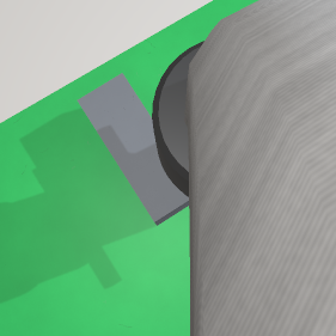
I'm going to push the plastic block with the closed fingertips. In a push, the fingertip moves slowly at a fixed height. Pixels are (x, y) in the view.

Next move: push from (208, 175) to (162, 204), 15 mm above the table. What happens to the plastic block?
It slides, and turns clockwise by about 25° (seen from above).
